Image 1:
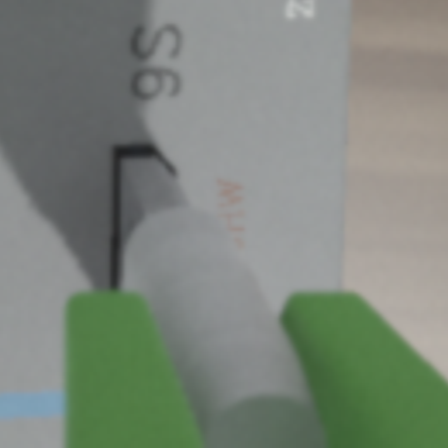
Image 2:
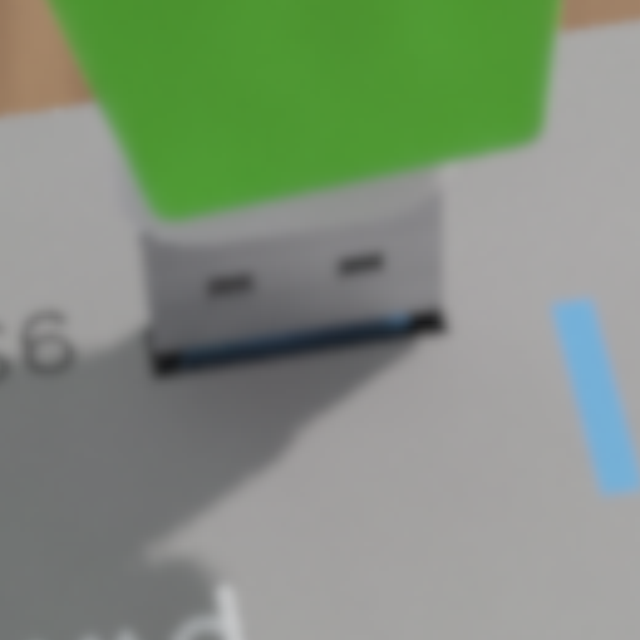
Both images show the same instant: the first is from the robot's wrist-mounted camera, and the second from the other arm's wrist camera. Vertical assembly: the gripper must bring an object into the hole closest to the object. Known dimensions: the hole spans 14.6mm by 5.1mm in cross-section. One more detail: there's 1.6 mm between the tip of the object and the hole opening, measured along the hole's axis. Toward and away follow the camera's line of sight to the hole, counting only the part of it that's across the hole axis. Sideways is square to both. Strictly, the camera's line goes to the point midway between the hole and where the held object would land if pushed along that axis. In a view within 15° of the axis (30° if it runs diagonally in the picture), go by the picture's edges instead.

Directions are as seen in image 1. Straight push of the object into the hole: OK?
Yes. It's lined up and straight, so push it straight in.
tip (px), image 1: (148, 244)
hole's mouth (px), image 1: (143, 234)
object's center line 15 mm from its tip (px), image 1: (199, 365)
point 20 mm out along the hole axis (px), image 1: (213, 398)
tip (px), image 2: (291, 295)
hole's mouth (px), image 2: (292, 316)
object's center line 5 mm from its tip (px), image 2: (287, 227)
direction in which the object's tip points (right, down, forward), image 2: [0.02, 0.48, 0.88]
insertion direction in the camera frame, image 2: [0.02, 0.48, 0.88]
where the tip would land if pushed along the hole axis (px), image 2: (292, 316)
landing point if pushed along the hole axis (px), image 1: (143, 234)
